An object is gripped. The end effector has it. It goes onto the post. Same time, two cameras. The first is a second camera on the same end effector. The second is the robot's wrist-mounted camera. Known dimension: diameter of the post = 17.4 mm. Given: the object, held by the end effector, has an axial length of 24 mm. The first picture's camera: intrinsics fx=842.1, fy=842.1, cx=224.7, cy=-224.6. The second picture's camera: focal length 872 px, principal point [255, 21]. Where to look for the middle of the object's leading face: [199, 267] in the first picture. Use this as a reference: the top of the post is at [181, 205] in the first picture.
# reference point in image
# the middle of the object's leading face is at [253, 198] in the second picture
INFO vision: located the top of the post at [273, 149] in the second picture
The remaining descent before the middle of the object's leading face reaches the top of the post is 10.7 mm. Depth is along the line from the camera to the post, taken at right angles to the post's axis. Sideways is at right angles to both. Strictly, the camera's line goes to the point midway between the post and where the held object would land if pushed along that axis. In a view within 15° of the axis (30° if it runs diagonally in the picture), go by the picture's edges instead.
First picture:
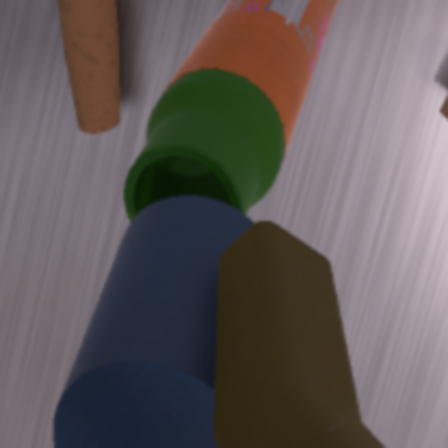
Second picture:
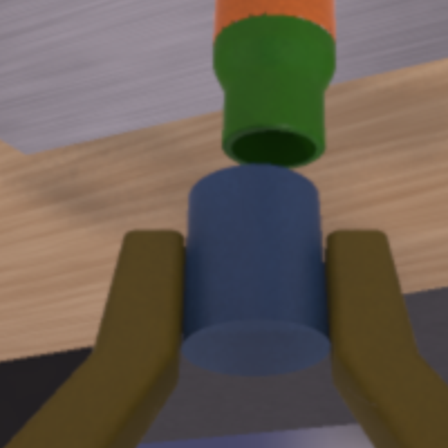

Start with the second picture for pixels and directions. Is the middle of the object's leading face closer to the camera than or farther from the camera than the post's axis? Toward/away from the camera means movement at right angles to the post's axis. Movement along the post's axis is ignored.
Closer

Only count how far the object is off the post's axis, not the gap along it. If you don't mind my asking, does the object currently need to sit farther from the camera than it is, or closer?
farther

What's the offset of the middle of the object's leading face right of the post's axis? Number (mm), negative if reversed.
-3.1

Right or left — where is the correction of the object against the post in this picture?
Right

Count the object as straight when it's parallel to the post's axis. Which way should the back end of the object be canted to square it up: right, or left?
It should be canted left.

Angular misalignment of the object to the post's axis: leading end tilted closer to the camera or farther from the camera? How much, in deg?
Farther, 8°

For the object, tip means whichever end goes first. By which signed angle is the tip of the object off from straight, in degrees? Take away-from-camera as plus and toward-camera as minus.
+8°
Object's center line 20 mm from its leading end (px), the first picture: [161, 416]
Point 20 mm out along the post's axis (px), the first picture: [130, 305]
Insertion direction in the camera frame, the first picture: [0.25, -0.08, 0.97]
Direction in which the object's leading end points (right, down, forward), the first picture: [0.17, -0.20, 0.97]
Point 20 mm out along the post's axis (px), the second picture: [272, 268]
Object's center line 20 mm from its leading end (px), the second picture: [255, 324]
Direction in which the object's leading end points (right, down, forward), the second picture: [-0.02, -0.75, 0.66]
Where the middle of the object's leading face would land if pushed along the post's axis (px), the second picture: [255, 136]
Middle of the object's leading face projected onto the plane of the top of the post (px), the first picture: [220, 216]

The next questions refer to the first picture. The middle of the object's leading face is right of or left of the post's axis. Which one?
Right
